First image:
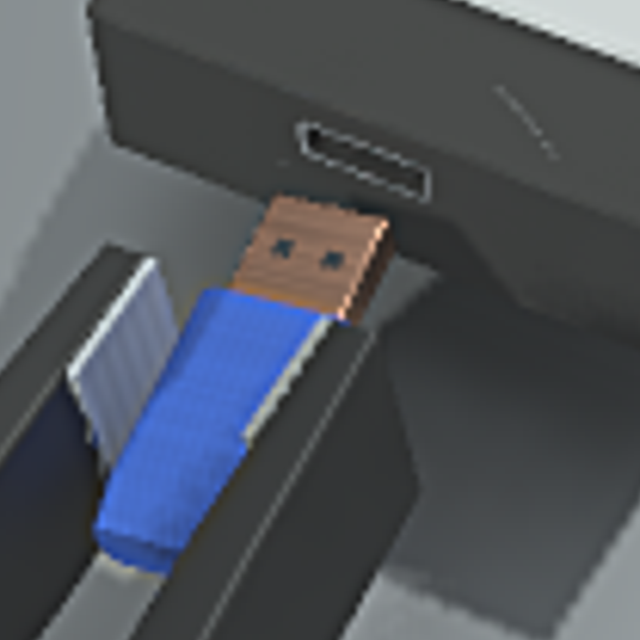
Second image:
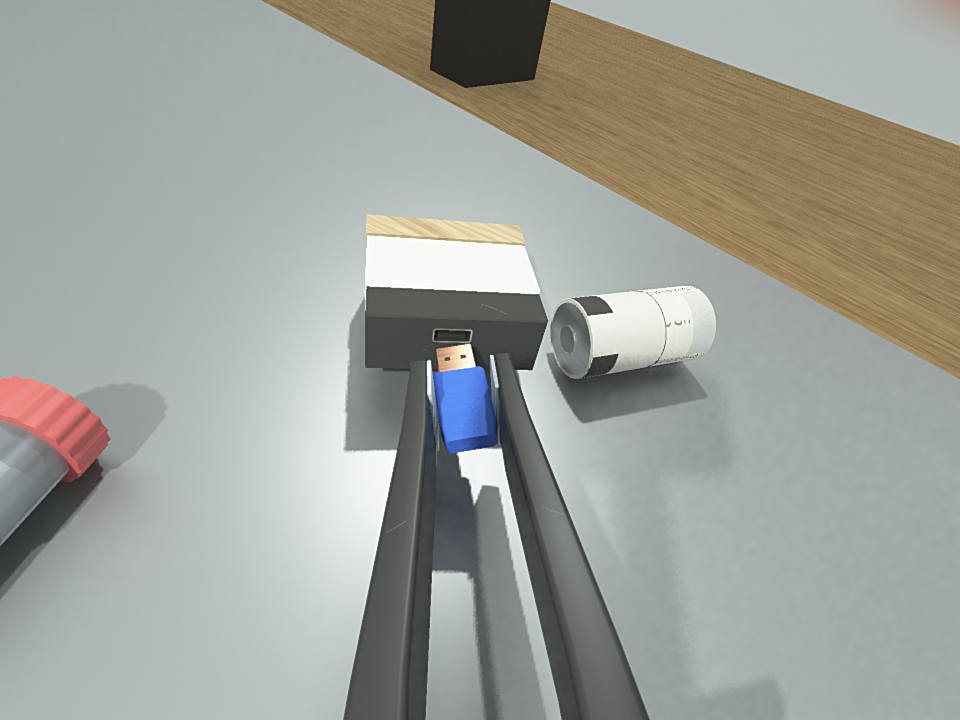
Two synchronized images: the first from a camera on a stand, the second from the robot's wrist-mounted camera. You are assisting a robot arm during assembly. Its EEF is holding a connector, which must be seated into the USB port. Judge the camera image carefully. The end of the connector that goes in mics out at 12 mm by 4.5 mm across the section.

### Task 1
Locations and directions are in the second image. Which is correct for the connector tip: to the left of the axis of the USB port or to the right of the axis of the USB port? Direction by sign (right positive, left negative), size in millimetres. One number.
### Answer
-0.3
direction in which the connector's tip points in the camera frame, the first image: [0.41, -0.77, 0.49]
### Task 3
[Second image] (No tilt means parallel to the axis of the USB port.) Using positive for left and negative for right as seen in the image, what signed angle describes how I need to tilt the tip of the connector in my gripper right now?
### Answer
-3°
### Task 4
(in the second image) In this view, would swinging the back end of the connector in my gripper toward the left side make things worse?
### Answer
No
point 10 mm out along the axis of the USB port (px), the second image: (455, 355)
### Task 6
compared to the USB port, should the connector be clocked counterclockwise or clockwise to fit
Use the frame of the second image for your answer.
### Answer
clockwise
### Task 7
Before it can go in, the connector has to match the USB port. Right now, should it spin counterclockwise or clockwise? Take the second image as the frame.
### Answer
clockwise
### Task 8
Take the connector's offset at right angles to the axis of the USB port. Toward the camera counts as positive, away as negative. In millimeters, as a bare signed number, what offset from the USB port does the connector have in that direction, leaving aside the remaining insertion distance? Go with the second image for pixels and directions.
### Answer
-1.3
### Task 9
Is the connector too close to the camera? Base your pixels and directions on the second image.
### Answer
No.
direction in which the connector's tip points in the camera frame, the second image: [-0.17, -0.70, 0.69]
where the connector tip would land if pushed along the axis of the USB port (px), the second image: (451, 338)
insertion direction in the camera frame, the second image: [-0.13, -0.70, 0.70]
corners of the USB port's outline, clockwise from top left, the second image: (434, 329), (471, 330), (469, 341), (433, 340)
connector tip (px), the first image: (337, 218)
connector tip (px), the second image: (453, 350)
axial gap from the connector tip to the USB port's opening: 6.1 mm
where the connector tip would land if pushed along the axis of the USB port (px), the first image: (365, 167)
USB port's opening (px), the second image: (452, 335)
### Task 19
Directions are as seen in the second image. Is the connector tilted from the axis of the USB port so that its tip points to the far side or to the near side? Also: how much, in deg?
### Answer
0°
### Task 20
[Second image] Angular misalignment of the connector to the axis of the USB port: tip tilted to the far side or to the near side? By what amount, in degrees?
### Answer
0°
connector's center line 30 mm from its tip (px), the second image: (467, 419)
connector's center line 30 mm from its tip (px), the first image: (208, 482)
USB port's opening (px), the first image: (365, 160)
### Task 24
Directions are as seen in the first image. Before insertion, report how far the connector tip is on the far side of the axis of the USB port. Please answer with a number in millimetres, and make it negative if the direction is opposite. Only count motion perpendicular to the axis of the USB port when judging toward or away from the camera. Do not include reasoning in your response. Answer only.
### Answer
1.3
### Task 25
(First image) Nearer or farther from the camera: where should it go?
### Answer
nearer
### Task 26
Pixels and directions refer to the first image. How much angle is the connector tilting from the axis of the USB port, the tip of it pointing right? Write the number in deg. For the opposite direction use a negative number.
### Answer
-2
